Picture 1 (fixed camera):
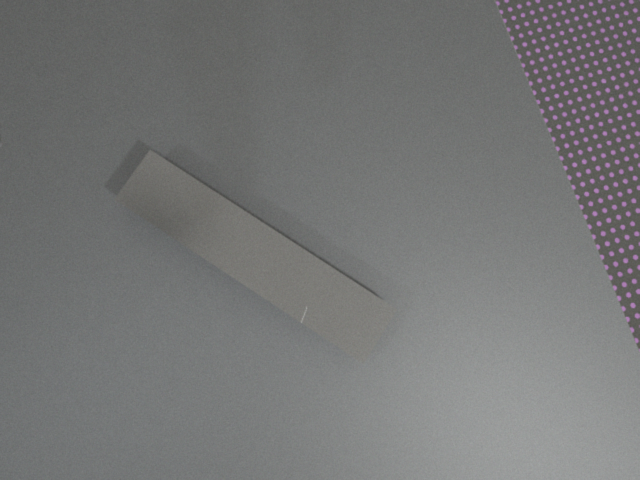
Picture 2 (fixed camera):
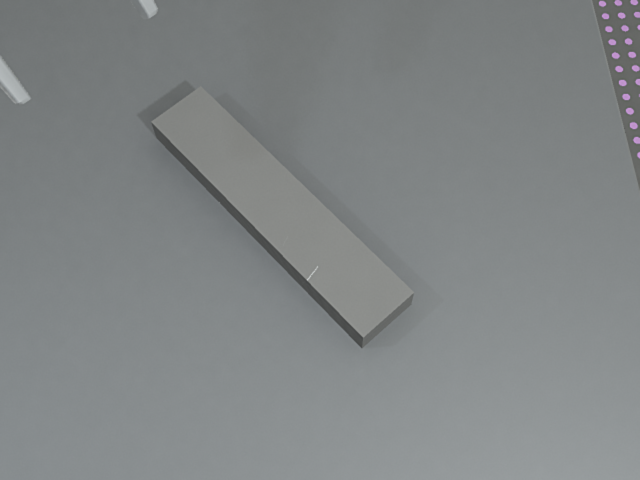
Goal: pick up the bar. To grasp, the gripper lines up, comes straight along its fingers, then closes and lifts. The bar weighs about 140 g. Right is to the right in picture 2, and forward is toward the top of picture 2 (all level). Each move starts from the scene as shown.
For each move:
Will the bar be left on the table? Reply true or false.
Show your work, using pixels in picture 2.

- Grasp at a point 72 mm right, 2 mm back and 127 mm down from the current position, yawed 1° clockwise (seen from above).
Open fingertips: (211, 220) and (297, 155)
Their height above the table: 12 mm
Way in: clear.
The fingers overlap it by 17 mm from their tips.
Width at the pads: 40 mm
Once gripped, the pads press on it head-on.
Weight: about 140 g
Center of mass: (277, 210)
The pads can hold that.
Answer: false

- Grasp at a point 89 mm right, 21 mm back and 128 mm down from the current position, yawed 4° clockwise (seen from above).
Open fingertips: (234, 247) and (325, 184)
Their height above the table: 11 mm
Way in: clear.
The fingers overlap it by 18 mm from their tips.
Width at the pads: 41 mm
Once gripped, the pads press on it head-on.
Weight: about 140 g
Center of mass: (277, 210)
The pads can hold that.
Answer: false

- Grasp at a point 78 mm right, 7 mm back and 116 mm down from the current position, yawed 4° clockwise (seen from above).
Open fingertips: (215, 216) and (307, 154)
Their height above the table: 23 mm
Way in: clear.
The fingers overlap it by 2 mm from their tips.
They meet a corner or a slope.
That's too steep for friction to hold.
Answer: true

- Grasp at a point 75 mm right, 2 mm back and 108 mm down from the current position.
Open fingertips: (212, 207) and (300, 138)
Their height above the table: 31 mm
Way in: clear.
Between the pads: nothing. They close 10 mm to the side of it.
Answer: true

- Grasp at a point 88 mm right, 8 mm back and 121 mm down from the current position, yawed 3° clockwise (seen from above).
Open fingertips: (235, 224) and (323, 159)
Their height above the table: 17 mm
Way in: clear.
The fingers overlap it by 10 mm from their tips.
Width at the pads: 40 mm
Once gripped, the pads press on it head-on.
Weight: about 140 g
Center of mass: (277, 210)
The pads can hold that.
Answer: false

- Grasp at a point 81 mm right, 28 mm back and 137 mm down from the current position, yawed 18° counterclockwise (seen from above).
Open fingertips: (239, 277) and (296, 188)
Their height above the table: 1 mm
Way in: a finger hits the bar at (262, 156).
Answer: true
